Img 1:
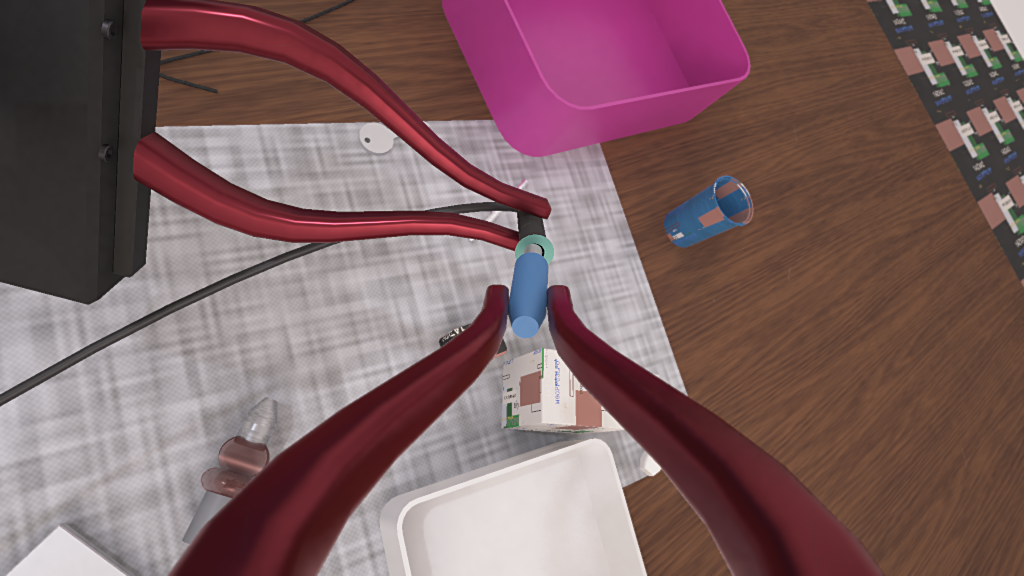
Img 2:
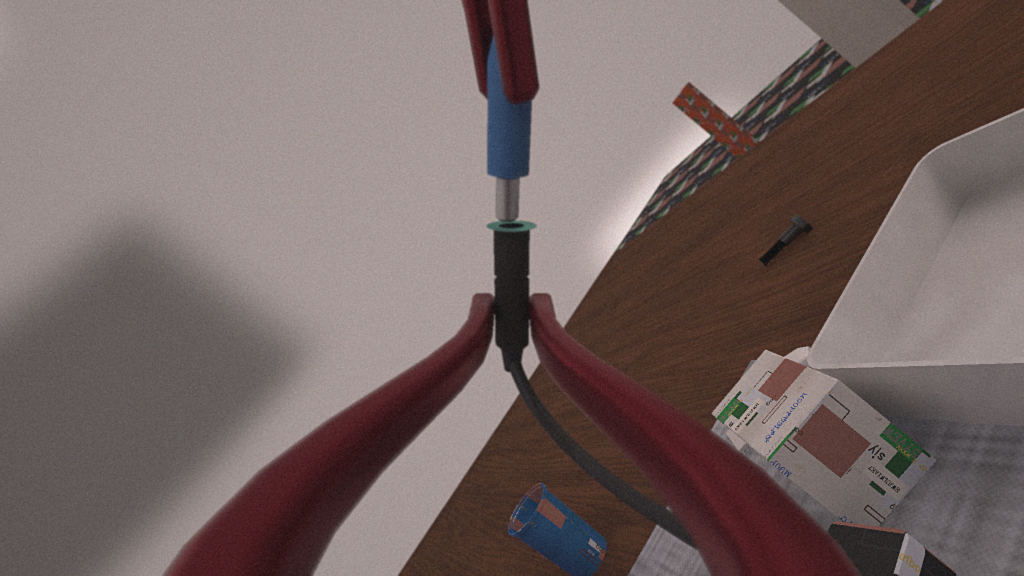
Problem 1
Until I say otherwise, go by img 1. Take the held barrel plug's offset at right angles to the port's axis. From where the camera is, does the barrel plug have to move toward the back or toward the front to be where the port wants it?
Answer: back
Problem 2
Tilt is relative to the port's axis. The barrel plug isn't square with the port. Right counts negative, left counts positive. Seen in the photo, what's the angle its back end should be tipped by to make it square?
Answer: -6°
